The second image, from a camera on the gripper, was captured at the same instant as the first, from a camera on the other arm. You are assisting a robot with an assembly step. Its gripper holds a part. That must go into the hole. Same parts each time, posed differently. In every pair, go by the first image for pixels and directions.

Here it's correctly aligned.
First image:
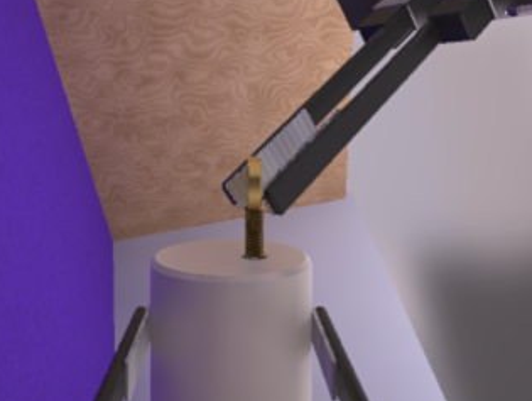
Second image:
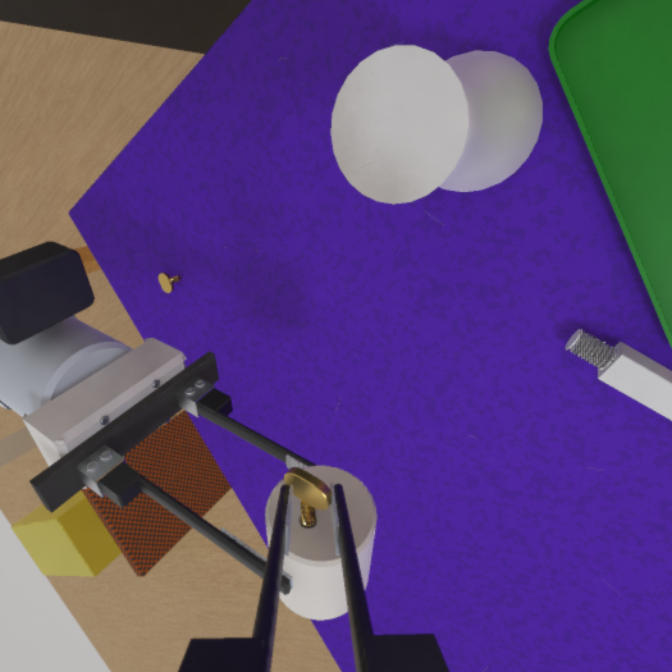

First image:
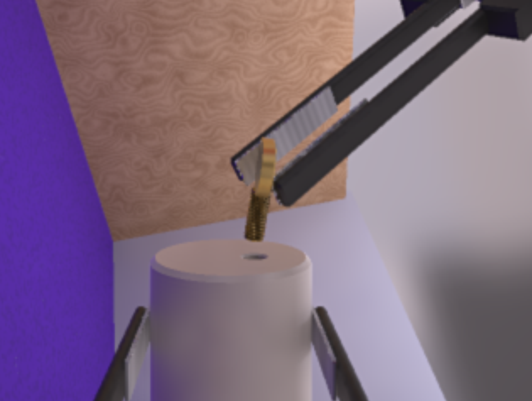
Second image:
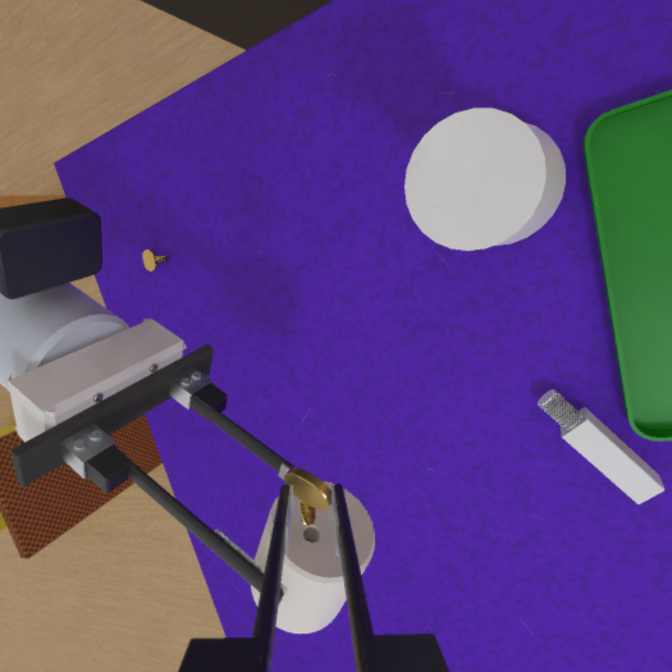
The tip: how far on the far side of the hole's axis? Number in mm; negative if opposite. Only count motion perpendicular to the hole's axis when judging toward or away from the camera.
-3.8

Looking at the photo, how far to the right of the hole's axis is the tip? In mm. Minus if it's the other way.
-0.2

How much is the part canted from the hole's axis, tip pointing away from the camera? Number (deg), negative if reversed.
11

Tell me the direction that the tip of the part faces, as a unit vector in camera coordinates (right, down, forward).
[-0.14, 0.97, 0.18]

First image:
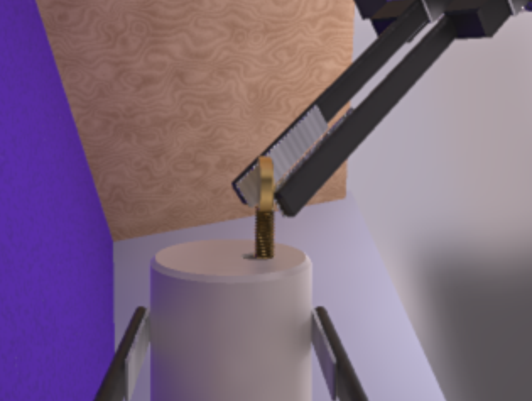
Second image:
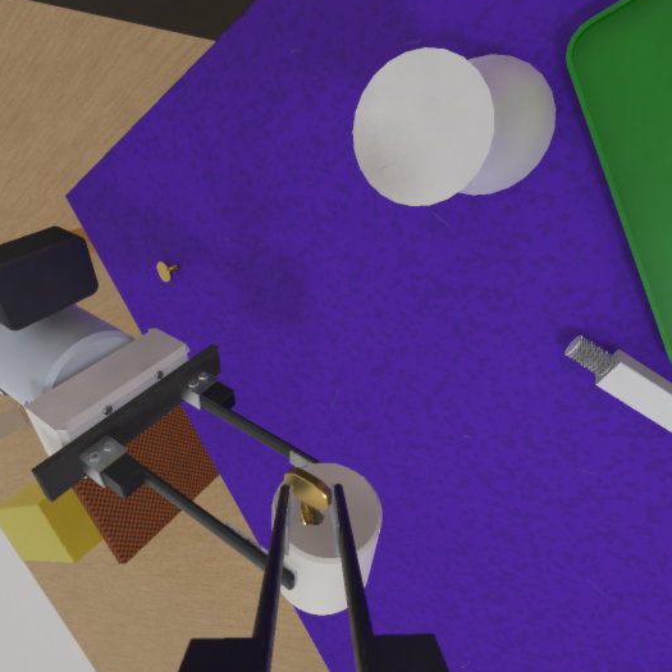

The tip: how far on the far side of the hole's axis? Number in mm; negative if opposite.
-1.3

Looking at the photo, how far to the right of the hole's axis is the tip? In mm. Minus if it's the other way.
2.9

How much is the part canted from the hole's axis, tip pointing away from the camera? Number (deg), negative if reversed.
3

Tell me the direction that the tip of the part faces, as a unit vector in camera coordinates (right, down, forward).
[-0.01, 1.00, 0.04]

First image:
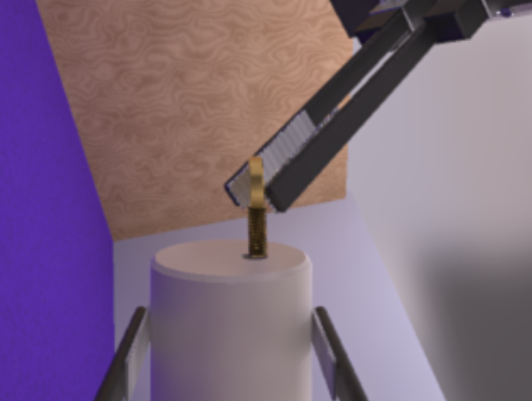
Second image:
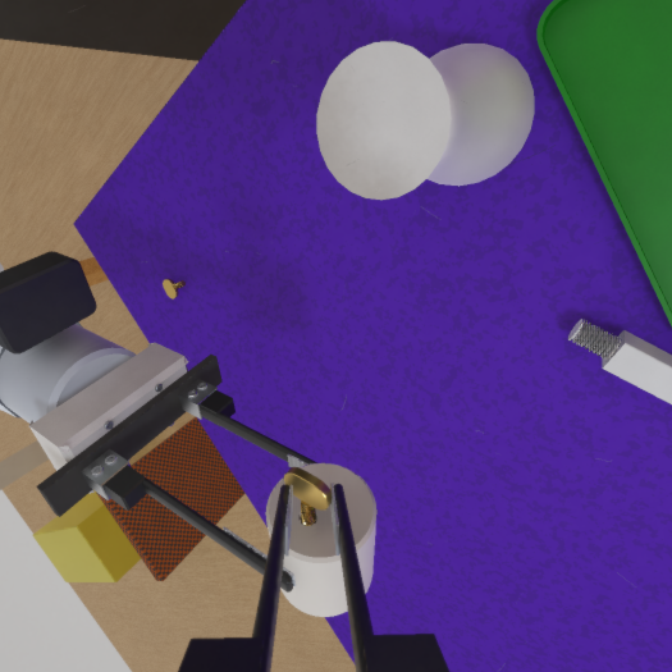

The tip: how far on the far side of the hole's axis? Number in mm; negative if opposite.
0.8

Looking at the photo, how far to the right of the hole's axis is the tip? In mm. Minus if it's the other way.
1.0

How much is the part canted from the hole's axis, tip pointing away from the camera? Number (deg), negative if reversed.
-2

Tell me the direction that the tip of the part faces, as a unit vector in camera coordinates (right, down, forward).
[0.02, 1.00, -0.05]

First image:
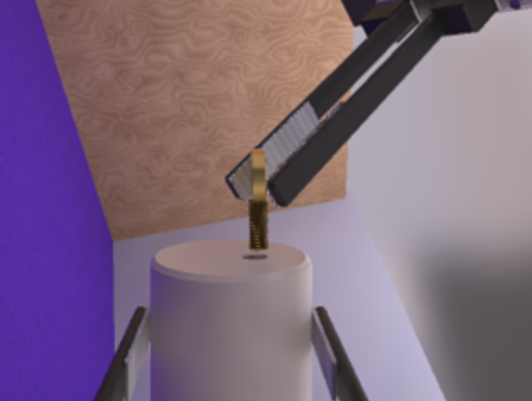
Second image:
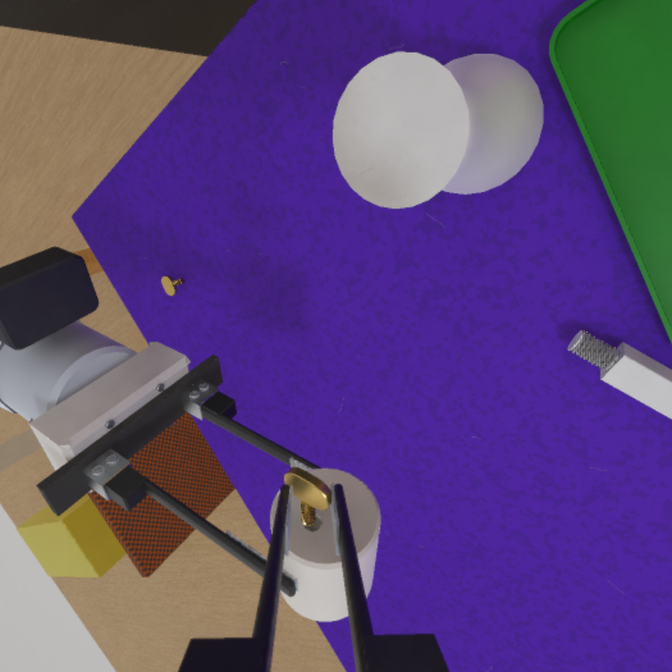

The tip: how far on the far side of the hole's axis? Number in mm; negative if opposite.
-1.4

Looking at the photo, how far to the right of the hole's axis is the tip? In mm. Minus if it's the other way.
1.2

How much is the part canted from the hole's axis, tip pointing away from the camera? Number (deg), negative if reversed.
0

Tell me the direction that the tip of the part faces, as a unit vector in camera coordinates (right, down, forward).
[0.01, 1.00, -0.02]
